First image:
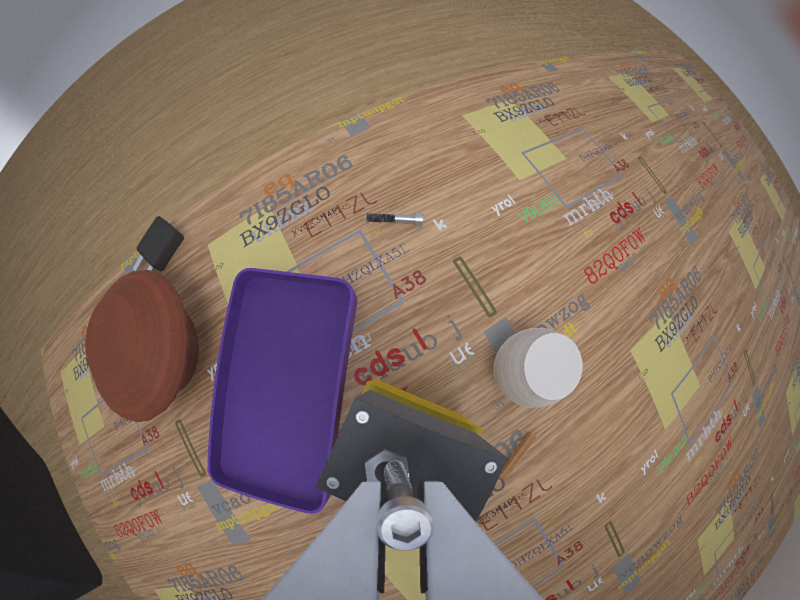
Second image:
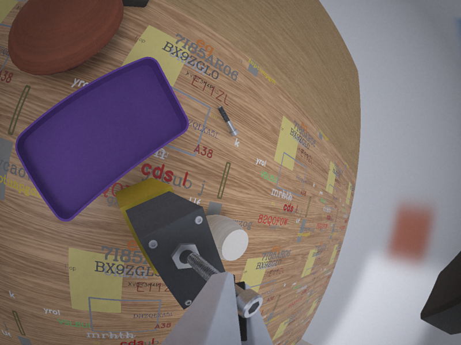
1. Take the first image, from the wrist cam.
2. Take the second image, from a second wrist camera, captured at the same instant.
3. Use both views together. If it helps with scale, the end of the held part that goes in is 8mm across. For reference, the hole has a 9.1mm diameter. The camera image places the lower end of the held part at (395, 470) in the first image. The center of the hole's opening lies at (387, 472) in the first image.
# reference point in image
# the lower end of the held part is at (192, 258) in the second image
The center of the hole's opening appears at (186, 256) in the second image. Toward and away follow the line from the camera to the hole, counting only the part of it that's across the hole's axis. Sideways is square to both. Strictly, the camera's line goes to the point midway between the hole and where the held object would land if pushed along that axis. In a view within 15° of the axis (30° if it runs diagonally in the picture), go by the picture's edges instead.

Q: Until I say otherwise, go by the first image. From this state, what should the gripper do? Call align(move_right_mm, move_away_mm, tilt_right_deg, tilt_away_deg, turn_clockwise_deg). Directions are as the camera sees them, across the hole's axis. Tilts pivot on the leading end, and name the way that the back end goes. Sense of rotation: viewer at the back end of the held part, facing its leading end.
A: align(-2.7, 1.9, -4, 0, 0)
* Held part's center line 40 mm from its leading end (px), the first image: (403, 517)
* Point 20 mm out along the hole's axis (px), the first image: (384, 492)
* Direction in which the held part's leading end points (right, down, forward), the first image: [-0.07, 0.22, 0.97]
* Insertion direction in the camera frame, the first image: [0.00, 0.22, 0.98]
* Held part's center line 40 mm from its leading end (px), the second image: (242, 299)
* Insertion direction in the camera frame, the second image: [-0.63, -0.08, 0.77]
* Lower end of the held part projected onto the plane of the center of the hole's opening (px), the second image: (191, 257)
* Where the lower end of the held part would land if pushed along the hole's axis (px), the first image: (395, 469)

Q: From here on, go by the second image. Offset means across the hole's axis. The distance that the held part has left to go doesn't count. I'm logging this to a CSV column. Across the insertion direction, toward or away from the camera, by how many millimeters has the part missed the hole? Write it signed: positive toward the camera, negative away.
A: -2.7

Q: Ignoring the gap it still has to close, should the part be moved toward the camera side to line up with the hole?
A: Yes
